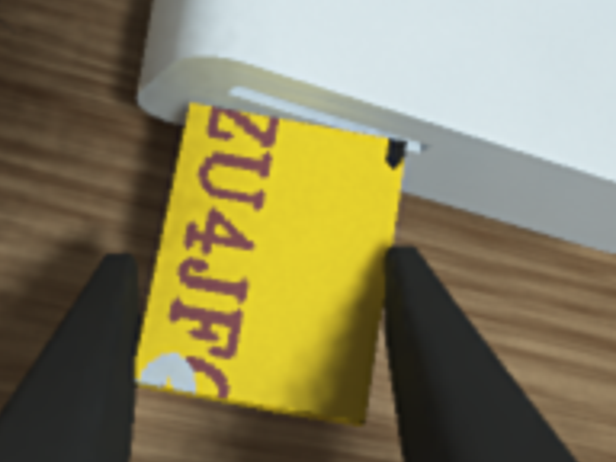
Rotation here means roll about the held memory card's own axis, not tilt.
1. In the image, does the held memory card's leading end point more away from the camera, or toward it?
away
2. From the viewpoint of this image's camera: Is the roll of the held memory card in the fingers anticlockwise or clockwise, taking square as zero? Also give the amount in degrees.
4 deg clockwise
